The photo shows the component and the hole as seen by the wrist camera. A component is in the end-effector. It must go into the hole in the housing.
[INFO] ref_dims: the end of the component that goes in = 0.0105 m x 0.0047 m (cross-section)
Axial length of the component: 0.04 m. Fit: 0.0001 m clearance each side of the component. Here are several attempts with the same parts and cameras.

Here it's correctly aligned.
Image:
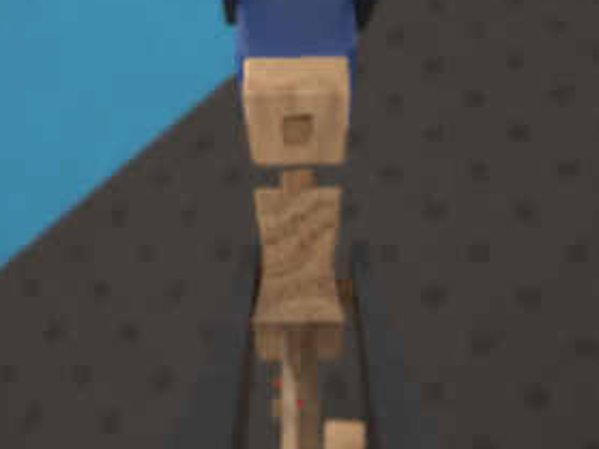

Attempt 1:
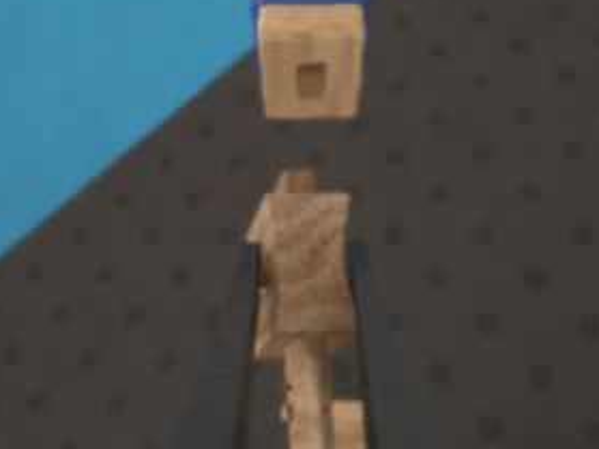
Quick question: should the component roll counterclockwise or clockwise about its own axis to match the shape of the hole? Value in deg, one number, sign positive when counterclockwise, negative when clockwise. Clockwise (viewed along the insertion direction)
+13.1

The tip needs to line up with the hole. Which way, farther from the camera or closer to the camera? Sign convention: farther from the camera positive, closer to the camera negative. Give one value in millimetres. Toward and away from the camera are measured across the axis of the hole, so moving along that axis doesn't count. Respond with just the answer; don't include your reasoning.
-3.0

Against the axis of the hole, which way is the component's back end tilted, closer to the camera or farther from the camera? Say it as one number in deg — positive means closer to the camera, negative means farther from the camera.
-5.1

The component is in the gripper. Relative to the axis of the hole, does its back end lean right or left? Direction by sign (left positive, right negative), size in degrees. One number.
-3.7
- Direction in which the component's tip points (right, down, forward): [-0.08, -0.90, 0.42]
